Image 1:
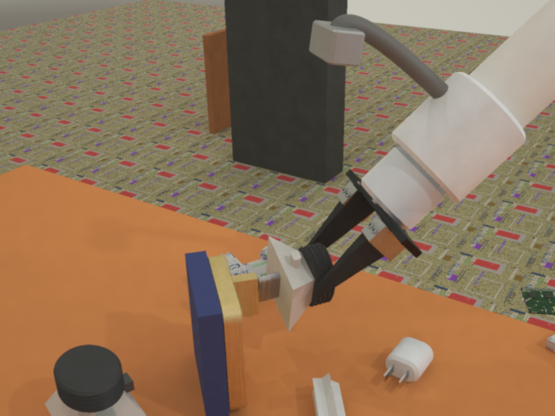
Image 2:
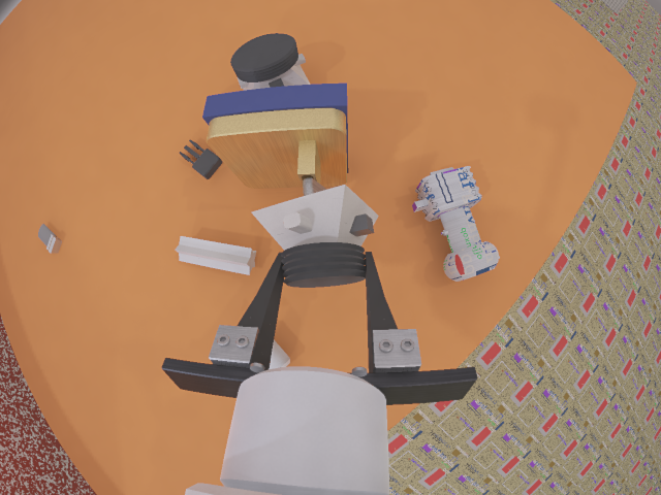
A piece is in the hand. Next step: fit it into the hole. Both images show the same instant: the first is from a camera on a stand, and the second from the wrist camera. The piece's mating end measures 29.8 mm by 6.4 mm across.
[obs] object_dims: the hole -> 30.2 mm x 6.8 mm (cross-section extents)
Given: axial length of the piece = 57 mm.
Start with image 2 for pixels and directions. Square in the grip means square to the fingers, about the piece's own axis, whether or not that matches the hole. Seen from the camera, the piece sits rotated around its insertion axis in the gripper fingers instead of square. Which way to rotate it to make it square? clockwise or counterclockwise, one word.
clockwise
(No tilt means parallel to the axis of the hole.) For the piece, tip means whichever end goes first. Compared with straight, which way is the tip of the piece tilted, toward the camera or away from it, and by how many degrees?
Away from the camera, 4°
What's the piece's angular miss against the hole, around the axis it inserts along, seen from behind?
21 degrees counterclockwise
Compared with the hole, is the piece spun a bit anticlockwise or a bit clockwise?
anticlockwise
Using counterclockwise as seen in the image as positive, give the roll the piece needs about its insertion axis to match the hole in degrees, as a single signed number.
-21
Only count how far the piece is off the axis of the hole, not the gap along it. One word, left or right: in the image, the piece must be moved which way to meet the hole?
left
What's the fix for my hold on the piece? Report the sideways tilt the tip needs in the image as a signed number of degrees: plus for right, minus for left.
6°
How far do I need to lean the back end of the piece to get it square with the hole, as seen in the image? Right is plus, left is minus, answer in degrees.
-6°
